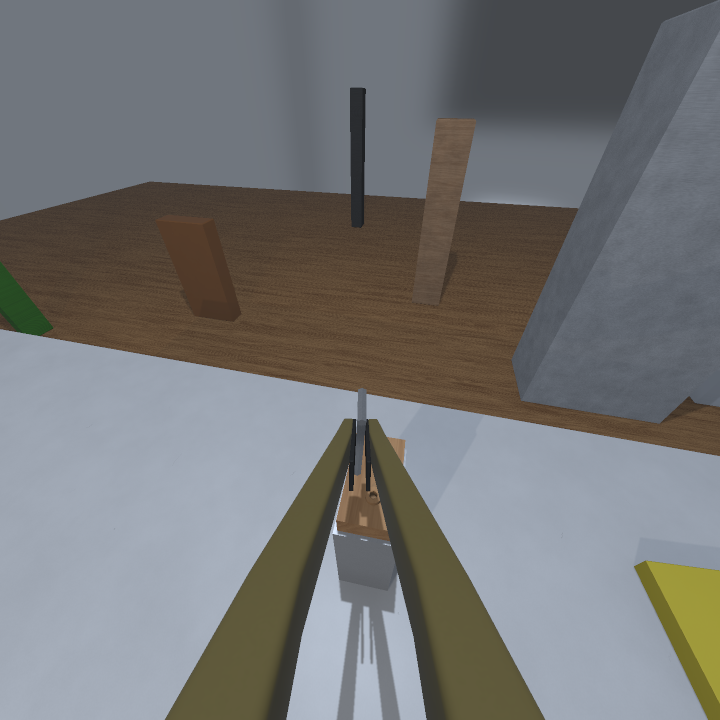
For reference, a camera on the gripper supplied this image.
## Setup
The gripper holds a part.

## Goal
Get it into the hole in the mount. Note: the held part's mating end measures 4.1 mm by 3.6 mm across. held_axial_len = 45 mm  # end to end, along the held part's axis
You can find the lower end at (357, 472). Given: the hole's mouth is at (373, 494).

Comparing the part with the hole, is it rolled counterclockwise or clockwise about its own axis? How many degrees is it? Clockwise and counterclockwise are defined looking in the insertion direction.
Can't tell exactly from this view: somewhere between 10 deg clockwise and 22 deg counterclockwise. A closer look or another angle would help.

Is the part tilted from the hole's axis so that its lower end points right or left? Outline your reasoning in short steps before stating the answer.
Lower end at (357, 472)
30 mm back along its center line: (360, 437)
If it were straight, that would be at (357, 437)
The difference has a component of 2.9 px right
At about 2.3 px/mm, that's 2.9 / 2.3 = 1.3 mm
Its top leans asin(1.3 / 30) = 2° that way, so its lower end points left
So: left

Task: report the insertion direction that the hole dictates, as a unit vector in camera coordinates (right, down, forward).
[-0.01, 0.76, 0.65]

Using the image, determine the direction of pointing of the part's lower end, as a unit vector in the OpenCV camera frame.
[-0.05, 0.75, 0.66]

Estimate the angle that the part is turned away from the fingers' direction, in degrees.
56

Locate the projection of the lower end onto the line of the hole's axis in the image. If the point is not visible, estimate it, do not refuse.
(375, 474)

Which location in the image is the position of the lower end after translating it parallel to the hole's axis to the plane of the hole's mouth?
(357, 492)
